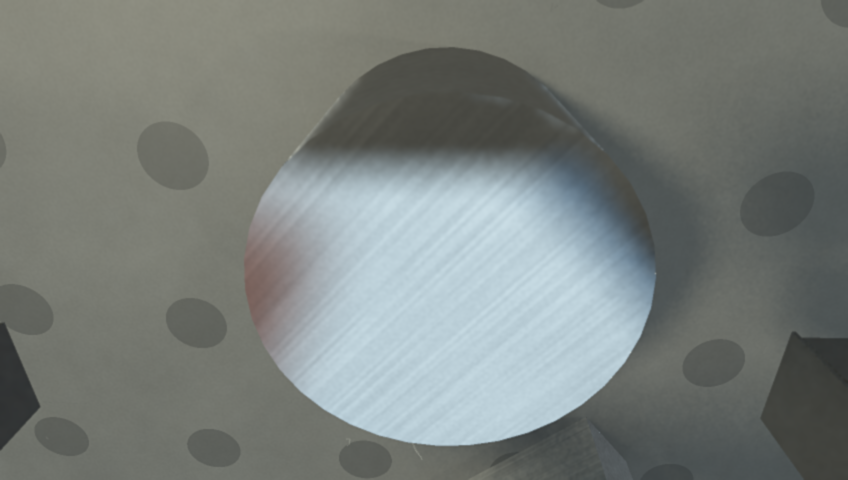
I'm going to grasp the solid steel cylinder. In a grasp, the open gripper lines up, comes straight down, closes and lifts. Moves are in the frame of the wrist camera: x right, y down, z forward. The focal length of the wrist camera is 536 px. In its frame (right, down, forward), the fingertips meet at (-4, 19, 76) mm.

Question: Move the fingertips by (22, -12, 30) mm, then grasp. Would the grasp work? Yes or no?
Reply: Yes

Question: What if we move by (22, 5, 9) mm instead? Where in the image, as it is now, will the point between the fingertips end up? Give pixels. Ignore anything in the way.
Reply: (536, 389)
